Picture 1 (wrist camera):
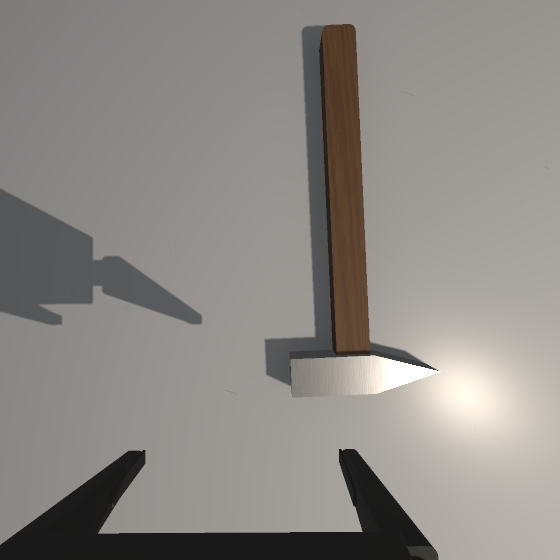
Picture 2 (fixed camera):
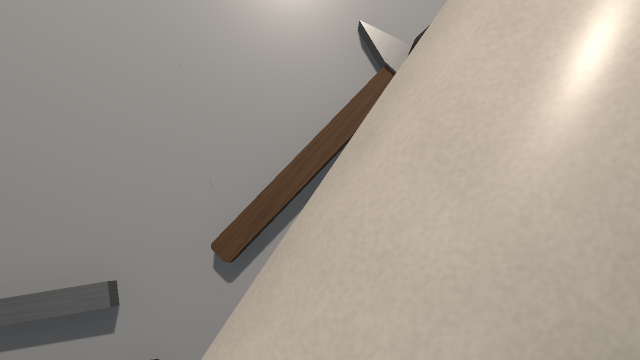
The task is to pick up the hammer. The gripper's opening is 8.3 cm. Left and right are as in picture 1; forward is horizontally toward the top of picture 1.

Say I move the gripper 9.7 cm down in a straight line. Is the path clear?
No
